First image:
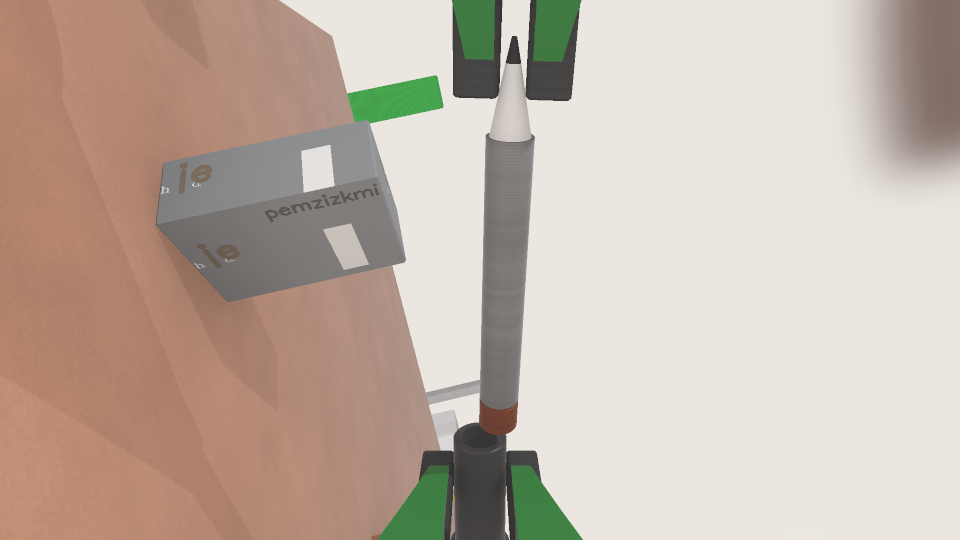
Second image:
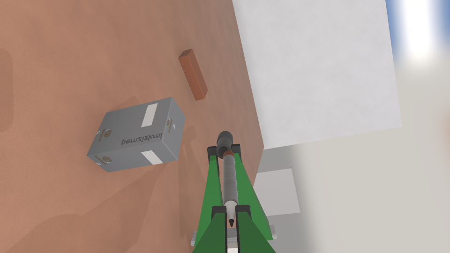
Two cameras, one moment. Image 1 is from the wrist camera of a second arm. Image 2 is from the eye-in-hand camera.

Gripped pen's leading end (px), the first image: (497, 424)
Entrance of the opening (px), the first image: (480, 436)
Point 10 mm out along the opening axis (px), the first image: (480, 406)
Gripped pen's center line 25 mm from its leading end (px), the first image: (500, 351)
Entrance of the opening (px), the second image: (223, 151)
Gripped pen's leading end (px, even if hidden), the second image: (228, 155)
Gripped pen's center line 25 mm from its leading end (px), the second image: (229, 167)
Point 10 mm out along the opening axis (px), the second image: (223, 154)
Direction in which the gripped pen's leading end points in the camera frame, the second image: [0.00, -0.32, 0.95]
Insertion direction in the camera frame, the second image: [0.03, -0.16, 0.99]
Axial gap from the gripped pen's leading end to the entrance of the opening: 6 mm
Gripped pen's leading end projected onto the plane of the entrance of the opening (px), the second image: (228, 153)
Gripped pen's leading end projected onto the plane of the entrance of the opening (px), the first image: (497, 441)
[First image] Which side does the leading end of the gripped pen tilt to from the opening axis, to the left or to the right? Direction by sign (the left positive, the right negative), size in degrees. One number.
+1
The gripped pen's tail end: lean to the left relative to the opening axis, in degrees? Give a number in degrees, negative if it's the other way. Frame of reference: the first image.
-1
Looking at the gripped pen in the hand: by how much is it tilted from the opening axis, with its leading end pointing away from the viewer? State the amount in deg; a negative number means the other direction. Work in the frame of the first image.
+10
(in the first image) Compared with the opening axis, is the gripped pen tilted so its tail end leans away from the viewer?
No
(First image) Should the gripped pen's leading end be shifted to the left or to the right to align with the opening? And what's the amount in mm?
Left, 5 mm
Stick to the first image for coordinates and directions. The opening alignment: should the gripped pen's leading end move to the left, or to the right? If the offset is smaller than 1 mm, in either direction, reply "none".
Left
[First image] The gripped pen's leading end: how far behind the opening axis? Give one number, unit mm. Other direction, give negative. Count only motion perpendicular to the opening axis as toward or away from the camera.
-2
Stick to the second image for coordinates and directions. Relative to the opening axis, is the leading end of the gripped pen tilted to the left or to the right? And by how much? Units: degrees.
Left, 3 degrees
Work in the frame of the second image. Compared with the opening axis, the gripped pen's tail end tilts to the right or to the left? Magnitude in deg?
Right, 3 degrees
